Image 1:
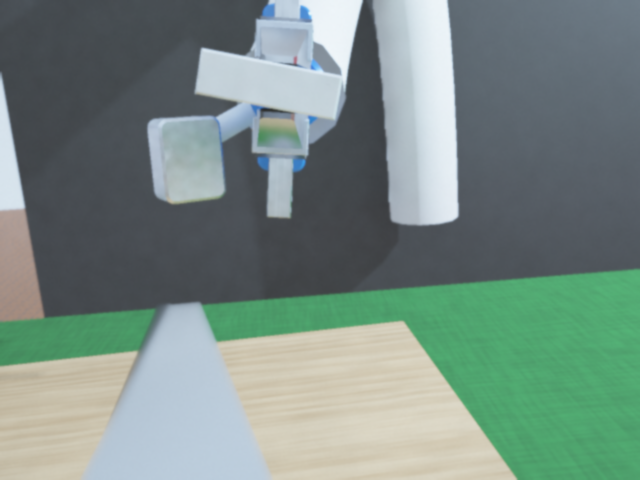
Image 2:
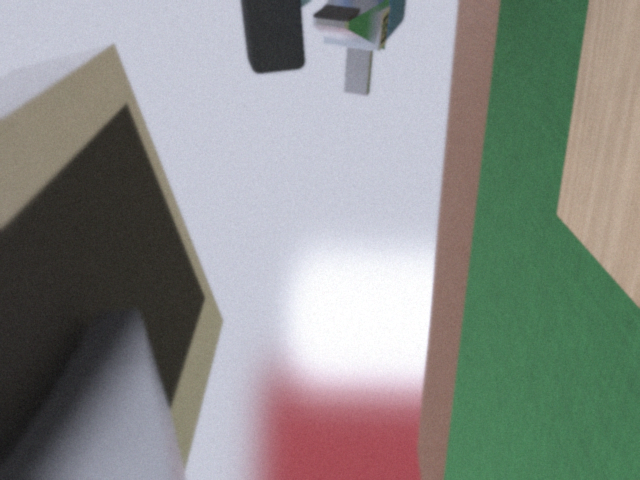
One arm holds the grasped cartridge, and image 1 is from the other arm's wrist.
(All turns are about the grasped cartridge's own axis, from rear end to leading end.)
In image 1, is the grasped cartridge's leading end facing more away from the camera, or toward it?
Toward

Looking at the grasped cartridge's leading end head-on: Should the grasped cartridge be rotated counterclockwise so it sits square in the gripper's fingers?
Yes

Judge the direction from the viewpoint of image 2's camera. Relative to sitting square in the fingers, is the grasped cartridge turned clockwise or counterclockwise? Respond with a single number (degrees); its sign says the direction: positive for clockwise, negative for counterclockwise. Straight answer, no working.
-7
